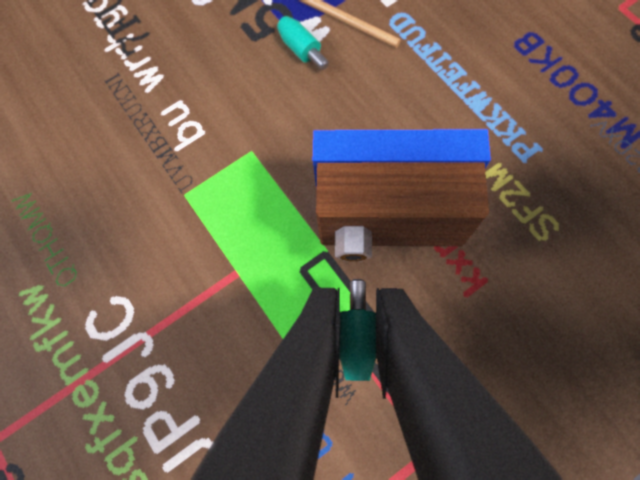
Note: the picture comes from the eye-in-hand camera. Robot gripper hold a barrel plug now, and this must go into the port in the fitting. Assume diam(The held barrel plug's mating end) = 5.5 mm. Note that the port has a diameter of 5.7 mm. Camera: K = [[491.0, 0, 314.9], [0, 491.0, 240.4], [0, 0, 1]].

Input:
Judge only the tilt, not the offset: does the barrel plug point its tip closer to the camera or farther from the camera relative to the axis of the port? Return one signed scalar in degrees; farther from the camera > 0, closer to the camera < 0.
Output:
-2.0
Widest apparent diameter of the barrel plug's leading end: 11 px
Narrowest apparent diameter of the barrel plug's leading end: 2 px
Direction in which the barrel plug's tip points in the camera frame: [0.03, -0.96, 0.27]
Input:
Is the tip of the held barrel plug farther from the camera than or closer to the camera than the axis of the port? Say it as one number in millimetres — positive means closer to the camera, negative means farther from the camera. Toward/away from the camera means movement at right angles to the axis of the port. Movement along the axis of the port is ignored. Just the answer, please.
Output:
-1.2
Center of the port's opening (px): (353, 257)
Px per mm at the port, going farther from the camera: 0.8
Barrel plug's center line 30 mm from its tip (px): (357, 371)
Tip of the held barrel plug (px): (357, 280)
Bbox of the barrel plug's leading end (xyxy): [352, 278, 363, 281]
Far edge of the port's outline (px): (353, 260)
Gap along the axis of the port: 7.5 mm
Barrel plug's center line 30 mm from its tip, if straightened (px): (358, 371)
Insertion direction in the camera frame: [0.02, -0.95, 0.31]
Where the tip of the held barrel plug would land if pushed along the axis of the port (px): (357, 258)
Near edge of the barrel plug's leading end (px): (358, 278)
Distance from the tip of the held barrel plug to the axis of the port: 1.9 mm
